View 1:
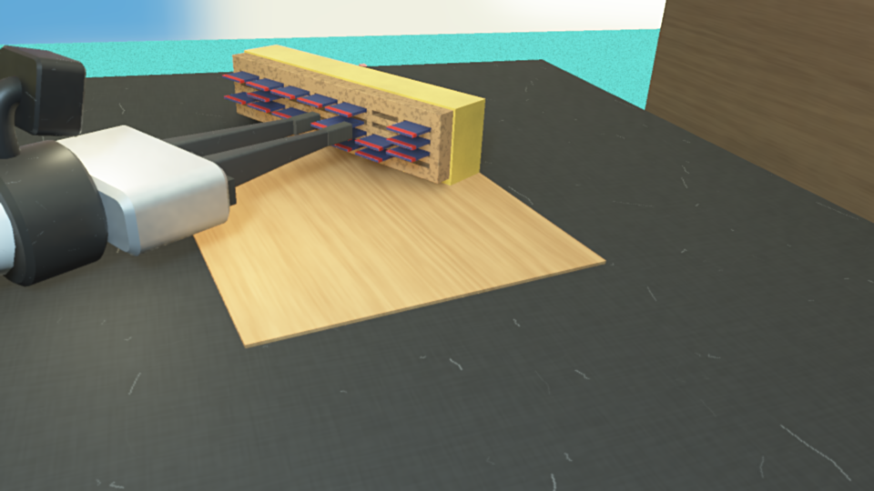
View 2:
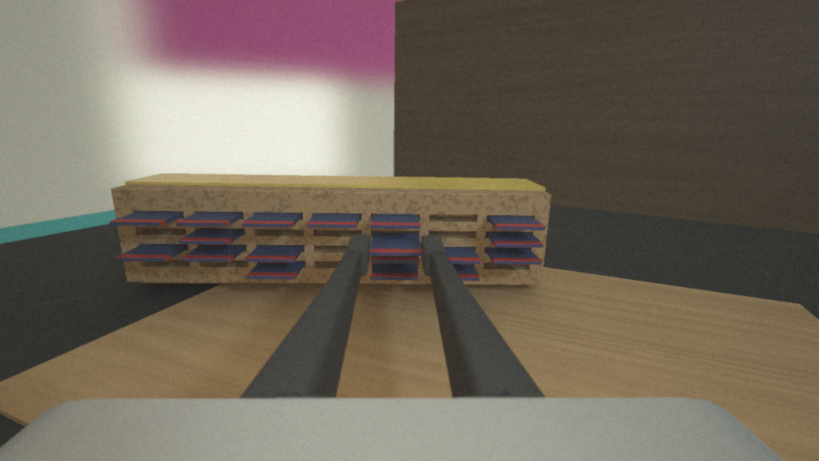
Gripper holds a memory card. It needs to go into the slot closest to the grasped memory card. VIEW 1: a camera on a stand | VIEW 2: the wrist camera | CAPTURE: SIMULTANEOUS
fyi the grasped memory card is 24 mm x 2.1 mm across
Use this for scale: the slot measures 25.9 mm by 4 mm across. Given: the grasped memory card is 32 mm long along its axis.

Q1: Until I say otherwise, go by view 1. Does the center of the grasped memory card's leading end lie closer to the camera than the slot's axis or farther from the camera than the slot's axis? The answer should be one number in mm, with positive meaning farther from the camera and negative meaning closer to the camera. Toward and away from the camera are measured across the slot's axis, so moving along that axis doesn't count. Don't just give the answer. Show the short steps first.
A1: View 1: leading end at (352, 119), slot at (354, 118)
View 2: leading end at (396, 234), slot at (395, 233)
Let g be the gap along the axis, d the offset away from view 1's camera, and s the offset downward in view 1
s ≈ 0.1 mm
In view 1 it looks 1.3 mm out along the axis: 0.73 g + 0.68 d = 1.3
In view 2 it looks 0.4 mm across the axis (right is positive): -0.91 d + 0.42 s = 0.4
Solving: g = 2.1 mm, d = -0.4 mm
So: -0.4

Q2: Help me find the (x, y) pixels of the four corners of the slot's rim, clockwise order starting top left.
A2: (342, 112), (366, 119), (366, 125), (342, 117)

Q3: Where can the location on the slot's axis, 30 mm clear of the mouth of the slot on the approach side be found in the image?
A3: (325, 127)

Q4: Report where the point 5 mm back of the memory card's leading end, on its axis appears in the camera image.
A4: (348, 120)

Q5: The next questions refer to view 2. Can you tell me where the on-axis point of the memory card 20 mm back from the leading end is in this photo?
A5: (396, 246)

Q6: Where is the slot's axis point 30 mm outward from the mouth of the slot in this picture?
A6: (395, 251)

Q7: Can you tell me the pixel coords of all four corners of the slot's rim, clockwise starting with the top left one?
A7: (371, 229), (419, 230), (419, 237), (371, 237)

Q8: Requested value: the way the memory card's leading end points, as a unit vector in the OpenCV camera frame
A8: [-0.03, -0.26, 0.96]

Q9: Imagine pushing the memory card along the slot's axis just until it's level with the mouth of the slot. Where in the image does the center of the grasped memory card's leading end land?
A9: (396, 233)

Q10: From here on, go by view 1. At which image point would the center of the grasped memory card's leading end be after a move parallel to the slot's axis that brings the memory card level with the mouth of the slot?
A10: (354, 118)
